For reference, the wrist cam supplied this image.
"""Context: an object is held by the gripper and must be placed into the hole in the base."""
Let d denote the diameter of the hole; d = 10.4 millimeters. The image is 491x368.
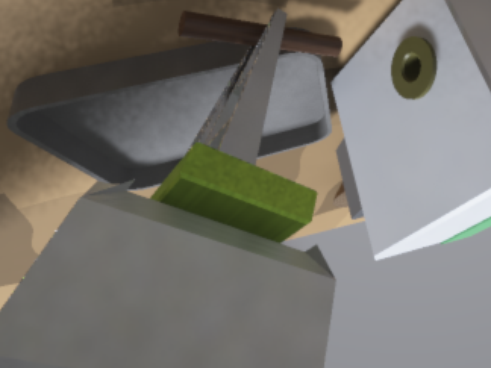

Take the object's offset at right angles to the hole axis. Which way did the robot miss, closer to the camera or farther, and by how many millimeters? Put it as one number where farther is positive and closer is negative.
+28.6 mm

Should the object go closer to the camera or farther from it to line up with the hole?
Closer

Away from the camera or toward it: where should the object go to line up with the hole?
Toward it

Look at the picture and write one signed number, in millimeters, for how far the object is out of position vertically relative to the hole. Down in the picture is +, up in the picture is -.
-4.8 mm
